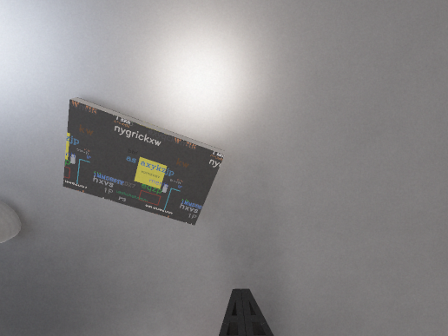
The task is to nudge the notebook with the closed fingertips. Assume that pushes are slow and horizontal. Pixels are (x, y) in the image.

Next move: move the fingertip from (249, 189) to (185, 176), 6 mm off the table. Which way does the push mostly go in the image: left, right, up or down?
left

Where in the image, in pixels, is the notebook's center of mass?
(142, 168)

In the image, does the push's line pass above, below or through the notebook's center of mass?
Through it

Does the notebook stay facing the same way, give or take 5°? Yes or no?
Yes
